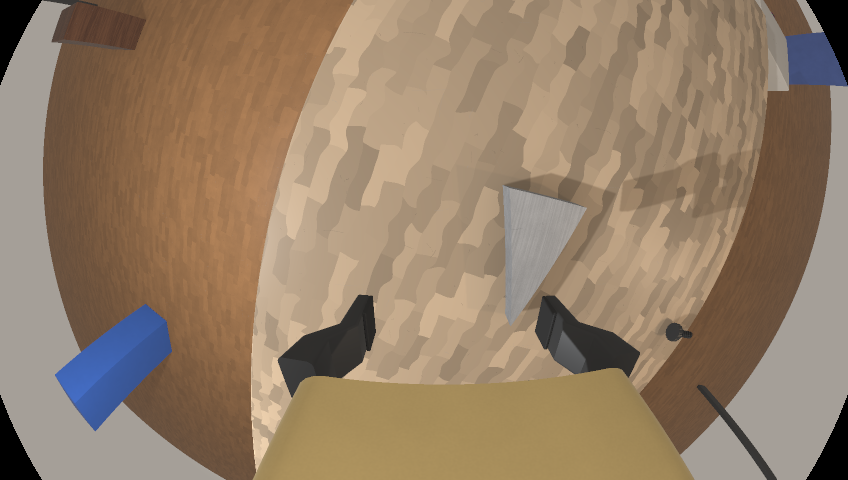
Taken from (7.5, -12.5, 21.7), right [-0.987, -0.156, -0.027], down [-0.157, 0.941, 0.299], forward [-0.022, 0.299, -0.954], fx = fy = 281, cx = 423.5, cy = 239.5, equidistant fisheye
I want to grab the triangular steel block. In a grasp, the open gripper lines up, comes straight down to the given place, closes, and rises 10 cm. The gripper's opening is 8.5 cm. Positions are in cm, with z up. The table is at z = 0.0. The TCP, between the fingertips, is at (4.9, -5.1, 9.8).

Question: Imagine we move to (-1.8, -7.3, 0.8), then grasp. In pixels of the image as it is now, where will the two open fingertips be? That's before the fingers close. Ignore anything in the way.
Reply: (483, 240) and (578, 241)

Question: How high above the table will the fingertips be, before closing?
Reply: 0.8 cm

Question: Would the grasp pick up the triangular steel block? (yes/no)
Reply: yes
